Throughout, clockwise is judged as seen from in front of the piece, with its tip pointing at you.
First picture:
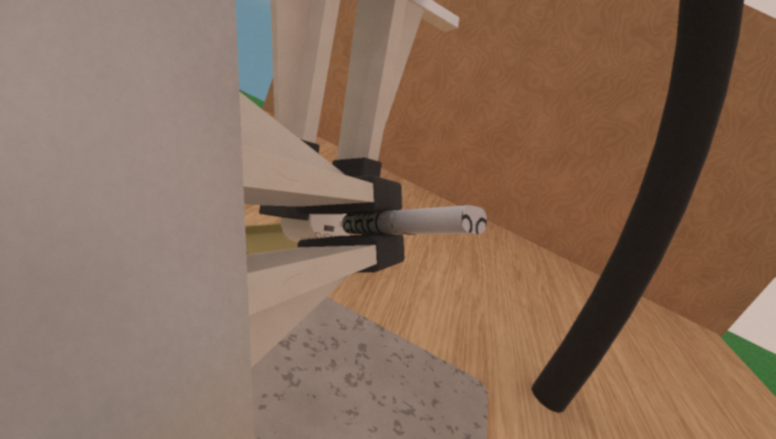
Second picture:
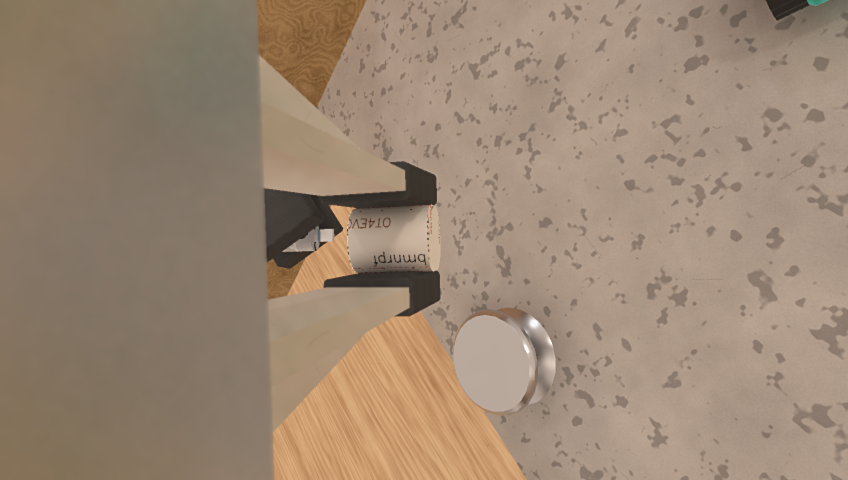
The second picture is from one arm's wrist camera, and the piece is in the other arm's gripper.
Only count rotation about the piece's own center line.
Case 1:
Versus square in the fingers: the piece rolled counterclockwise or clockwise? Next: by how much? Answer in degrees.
counterclockwise, 9 degrees
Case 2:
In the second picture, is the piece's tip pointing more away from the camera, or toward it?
toward
